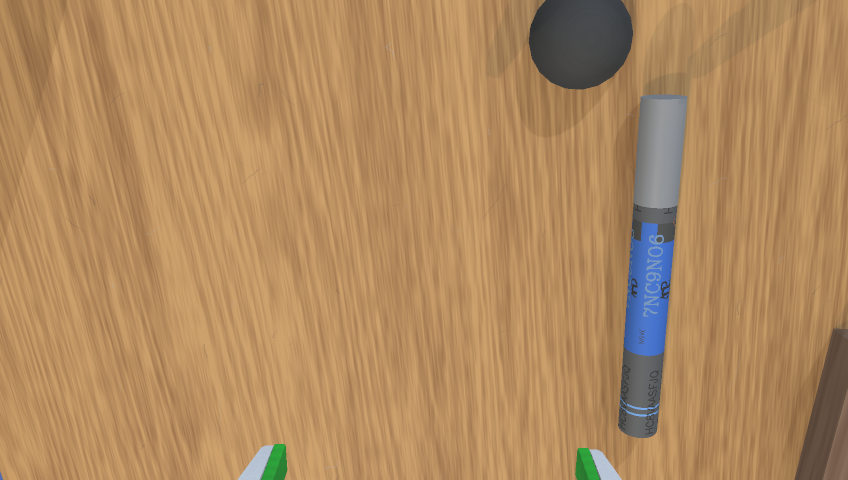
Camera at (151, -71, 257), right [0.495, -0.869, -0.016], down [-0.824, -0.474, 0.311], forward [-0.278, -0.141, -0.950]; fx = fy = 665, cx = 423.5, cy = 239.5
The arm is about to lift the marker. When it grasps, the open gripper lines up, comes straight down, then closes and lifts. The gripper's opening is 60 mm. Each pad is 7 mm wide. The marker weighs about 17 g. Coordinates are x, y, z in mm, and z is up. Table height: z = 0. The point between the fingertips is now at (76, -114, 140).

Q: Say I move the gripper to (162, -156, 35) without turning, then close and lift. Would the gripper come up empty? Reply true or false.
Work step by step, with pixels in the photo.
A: Open fingertips: (583, 124) and (765, 125)
Their height above the table: 35 mm
Way in: clear.
Between the pads: nothing. They close 19 mm short of it.
Answer: true

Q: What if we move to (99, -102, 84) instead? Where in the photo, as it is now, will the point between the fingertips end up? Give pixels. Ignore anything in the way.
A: (438, 250)

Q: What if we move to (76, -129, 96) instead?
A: (479, 382)

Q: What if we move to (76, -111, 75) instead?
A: (423, 320)

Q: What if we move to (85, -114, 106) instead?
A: (449, 348)
